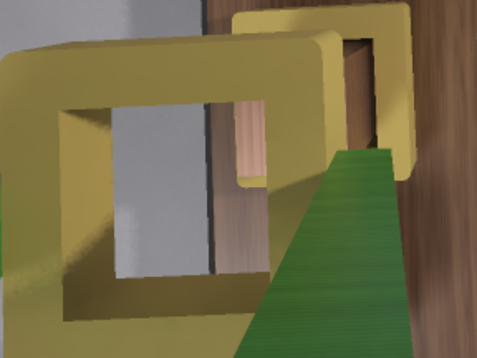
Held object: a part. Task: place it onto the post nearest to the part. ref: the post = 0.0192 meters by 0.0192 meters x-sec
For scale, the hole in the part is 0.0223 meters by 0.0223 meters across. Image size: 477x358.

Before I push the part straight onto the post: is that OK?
Yes. It's lined up and straight, so slide it straight on.
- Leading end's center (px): (204, 180)
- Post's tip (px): (290, 118)
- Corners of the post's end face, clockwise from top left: (233, 64), (343, 59), (348, 171), (237, 176)
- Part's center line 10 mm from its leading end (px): (172, 204)
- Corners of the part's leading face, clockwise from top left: (57, 42), (342, 28), (354, 323), (63, 335)
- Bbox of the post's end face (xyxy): [233, 59, 348, 176]
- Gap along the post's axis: 43.4 mm
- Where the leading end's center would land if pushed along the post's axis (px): (290, 116)
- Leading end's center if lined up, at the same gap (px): (204, 182)
